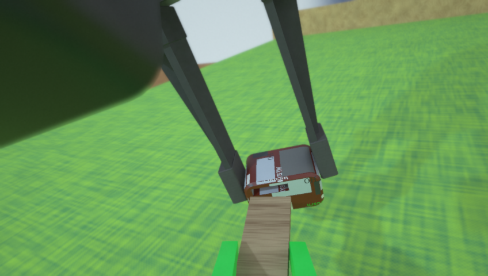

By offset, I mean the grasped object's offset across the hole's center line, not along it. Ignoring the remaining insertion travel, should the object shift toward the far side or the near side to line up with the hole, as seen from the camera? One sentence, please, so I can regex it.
It should shift toward the far side.
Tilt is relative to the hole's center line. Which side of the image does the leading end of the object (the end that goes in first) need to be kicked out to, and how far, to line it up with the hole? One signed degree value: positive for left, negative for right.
7°
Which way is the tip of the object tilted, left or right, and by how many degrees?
Right, 7 degrees
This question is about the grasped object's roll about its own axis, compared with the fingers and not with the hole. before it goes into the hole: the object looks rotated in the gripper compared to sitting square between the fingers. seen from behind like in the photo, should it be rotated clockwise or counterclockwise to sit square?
clockwise
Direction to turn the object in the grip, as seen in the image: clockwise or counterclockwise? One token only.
clockwise
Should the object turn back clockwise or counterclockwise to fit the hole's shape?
counterclockwise
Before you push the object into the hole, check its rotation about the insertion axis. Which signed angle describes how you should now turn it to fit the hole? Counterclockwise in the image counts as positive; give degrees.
+5°
